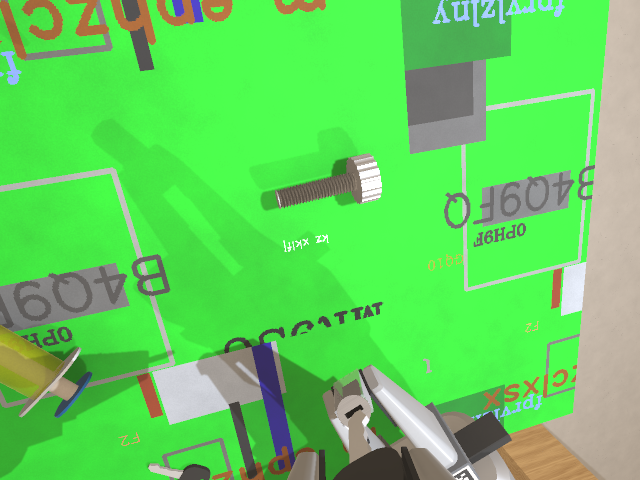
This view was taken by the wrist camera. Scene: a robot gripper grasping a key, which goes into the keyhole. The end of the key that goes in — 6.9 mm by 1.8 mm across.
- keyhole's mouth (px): [354, 411]
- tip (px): [358, 413]
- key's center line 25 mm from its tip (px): [363, 464]
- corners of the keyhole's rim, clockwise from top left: [344, 414], [360, 404], [363, 408], [347, 419]
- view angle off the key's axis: 28°
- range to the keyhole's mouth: 16.7 cm
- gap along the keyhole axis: 26.2 mm
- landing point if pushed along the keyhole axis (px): [353, 379]
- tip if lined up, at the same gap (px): [359, 451]
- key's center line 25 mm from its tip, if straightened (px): [366, 461]
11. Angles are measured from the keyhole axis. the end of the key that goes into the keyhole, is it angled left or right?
right
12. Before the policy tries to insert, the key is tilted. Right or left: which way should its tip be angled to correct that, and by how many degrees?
Left, 2 degrees
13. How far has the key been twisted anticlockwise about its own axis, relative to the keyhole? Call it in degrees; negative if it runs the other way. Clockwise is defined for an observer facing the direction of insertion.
-1
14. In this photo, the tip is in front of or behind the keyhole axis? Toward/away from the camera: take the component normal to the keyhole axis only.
in front
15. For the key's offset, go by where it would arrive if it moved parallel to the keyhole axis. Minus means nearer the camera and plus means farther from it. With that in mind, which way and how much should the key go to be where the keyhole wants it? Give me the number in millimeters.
+12.1 mm
